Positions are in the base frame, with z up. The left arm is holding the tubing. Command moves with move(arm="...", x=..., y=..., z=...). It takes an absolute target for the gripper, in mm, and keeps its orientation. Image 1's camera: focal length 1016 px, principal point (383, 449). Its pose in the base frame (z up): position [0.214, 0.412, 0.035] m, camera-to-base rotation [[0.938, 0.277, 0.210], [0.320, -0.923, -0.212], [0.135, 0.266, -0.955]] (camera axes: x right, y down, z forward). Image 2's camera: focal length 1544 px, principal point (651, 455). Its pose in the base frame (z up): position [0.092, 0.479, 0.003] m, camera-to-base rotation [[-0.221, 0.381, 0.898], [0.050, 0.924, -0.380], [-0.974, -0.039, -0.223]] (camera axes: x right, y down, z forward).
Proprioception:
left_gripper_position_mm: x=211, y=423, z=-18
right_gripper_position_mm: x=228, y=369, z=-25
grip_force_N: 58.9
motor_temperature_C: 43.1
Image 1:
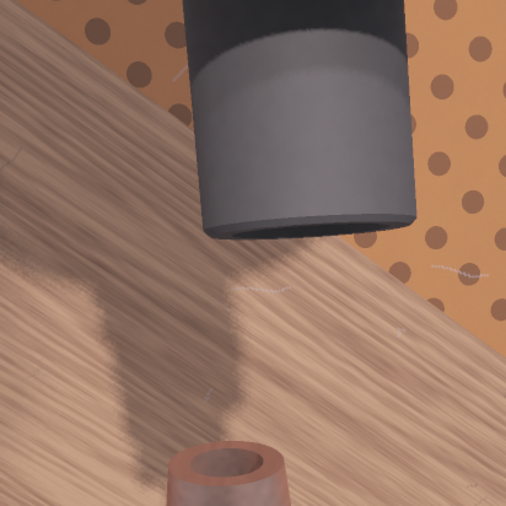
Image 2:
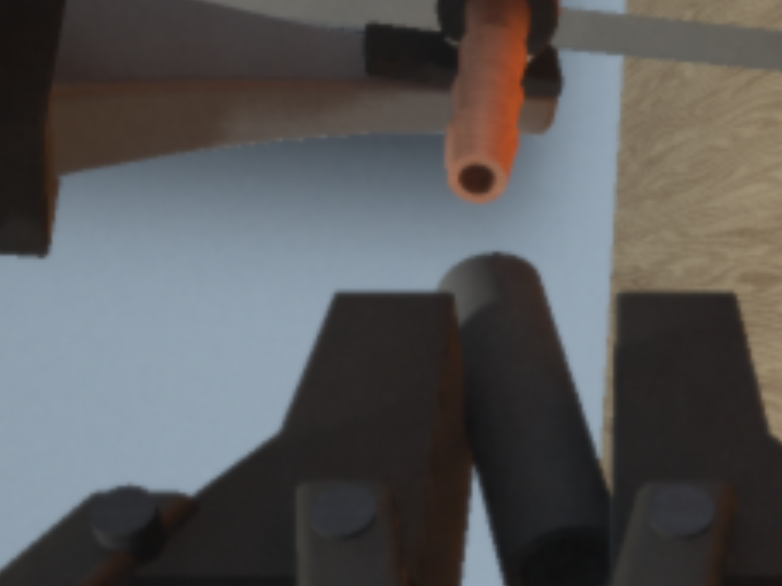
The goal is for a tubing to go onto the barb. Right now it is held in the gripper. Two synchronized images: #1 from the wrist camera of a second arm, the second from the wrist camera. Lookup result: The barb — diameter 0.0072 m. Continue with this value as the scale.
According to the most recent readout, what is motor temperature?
43.1 C
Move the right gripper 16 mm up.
move(arm="right", x=228, y=369, z=-9)
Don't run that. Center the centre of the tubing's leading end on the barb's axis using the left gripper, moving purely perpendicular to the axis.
move(arm="left", x=207, y=421, z=-16)
